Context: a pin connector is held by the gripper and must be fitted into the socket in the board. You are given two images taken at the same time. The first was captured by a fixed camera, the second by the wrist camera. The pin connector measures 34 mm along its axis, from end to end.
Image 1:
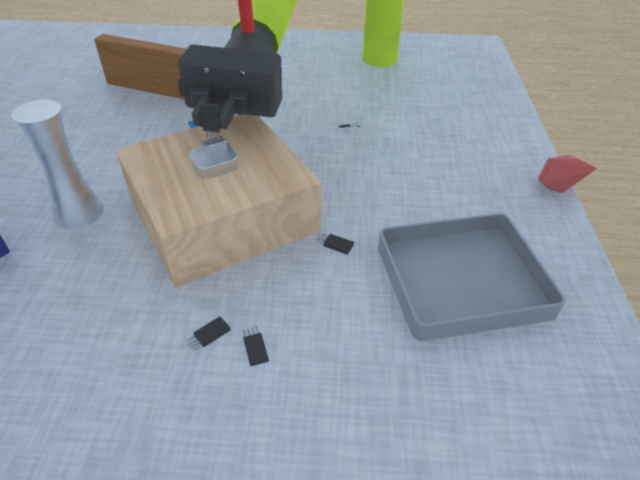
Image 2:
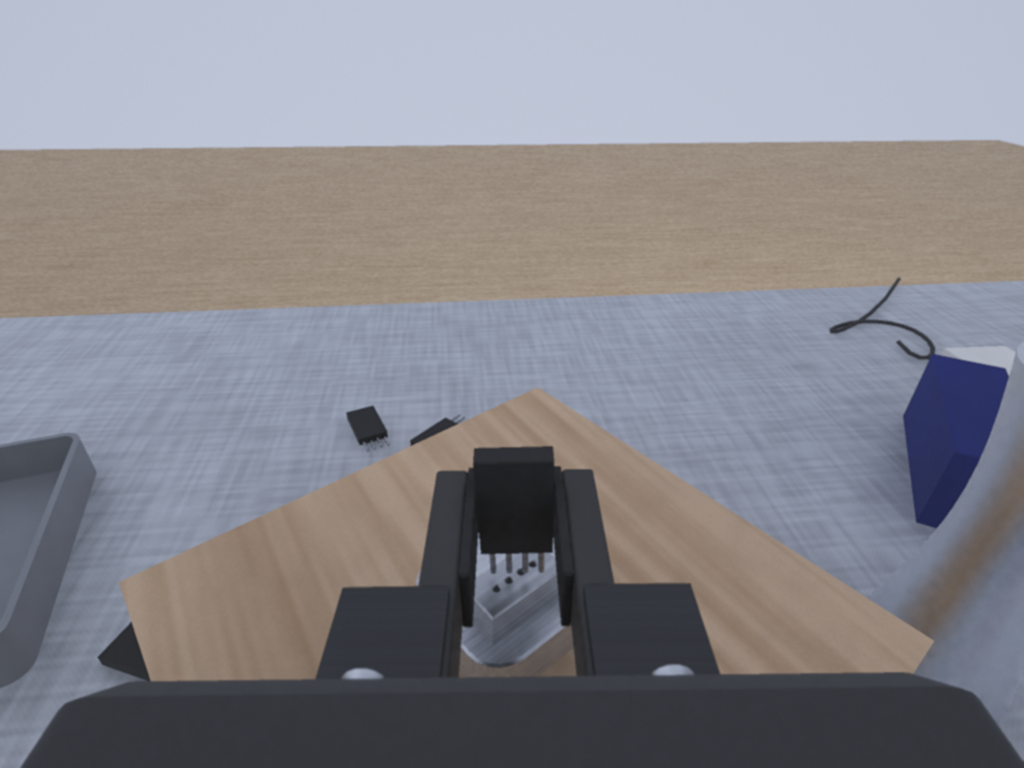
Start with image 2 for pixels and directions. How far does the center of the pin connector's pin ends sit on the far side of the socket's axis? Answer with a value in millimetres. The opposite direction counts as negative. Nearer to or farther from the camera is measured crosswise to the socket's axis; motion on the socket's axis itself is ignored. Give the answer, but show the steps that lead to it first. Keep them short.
Image 2: tip at (517, 571), socket at (515, 576)
Image 1: tip at (212, 138), socket at (213, 141)
Let g be the gap along the axis, d the offset away from image 2's camera, and s the offset to the right in image 2
s ≈ 0.5 mm
In image 2 it looks 1.1 mm out along the axis: 0.62 g + 0.78 d = 1.1
In image 1 it looks 2.4 mm out along the axis: 0.84 g - 0.49 d + 0.22 s = 2.4
Solving: g = 2.4 mm, d = -0.5 mm
Answer: -0.5
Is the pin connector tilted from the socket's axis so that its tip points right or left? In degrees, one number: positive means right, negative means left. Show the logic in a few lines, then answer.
Tip at (517, 571)
30 mm back along its center line: (514, 470)
If it were straight, that would be at (520, 467)
The difference has a component of 5.9 px left
At about 5.25 px/mm, that's 5.9 / 5.25 = 1.1 mm
Its rear end leans asin(1.1 / 30) = 2° that way, so its tip points right
Answer: 2
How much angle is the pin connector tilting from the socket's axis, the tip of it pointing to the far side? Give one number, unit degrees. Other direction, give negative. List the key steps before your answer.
Tip at (517, 571)
30 mm back along its center line: (514, 470)
If it were straight, that would be at (520, 467)
The difference has a component of 3.5 px to the near side
At about 3.51 px/mm, that's 3.5 / 3.51 = 1.0 mm
Its rear end leans asin(1.0 / 30) = 2° that way, so its tip points to the far side
Answer: 2
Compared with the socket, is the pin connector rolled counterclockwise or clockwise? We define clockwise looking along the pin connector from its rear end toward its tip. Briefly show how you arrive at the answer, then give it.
Across its tip, its midline runs from (490, 571) to (544, 570)
Matched to the socket, that would run from (496, 586) to (537, 556)
So it's rolled about 40° clockwise
Answer: clockwise
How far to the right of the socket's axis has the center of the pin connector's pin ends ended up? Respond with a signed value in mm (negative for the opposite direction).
0.5
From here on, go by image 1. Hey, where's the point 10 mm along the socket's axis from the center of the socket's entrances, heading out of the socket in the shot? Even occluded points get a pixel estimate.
(211, 131)
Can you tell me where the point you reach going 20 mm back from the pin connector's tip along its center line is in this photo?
(210, 119)
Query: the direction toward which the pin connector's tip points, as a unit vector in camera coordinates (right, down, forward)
[-0.05, 0.74, 0.67]
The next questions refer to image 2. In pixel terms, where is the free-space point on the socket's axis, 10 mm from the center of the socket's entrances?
(515, 545)
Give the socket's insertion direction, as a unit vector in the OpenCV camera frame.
[-0.01, 0.84, 0.55]
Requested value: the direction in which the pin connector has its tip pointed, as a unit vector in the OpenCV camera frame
[0.03, 0.82, 0.57]
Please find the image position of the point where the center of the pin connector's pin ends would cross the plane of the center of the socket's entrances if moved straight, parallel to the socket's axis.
(517, 578)
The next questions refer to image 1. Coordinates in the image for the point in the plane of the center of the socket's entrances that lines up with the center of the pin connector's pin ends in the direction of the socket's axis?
(212, 140)
